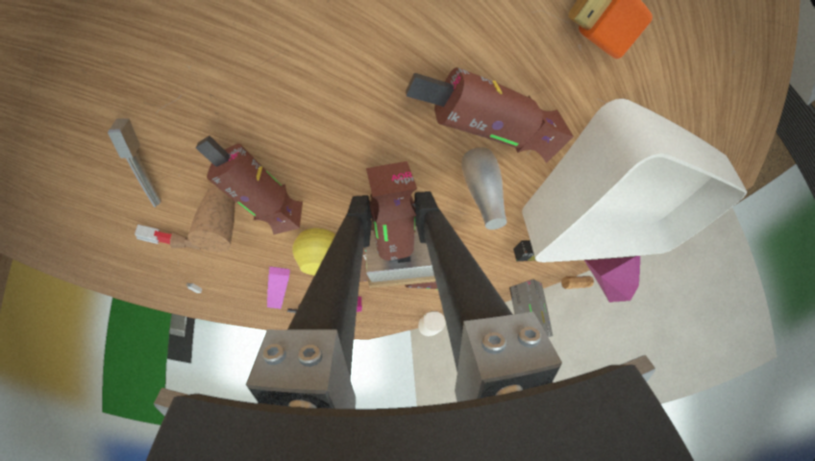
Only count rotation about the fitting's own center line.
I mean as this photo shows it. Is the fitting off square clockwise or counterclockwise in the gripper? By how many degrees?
counterclockwise, 9°
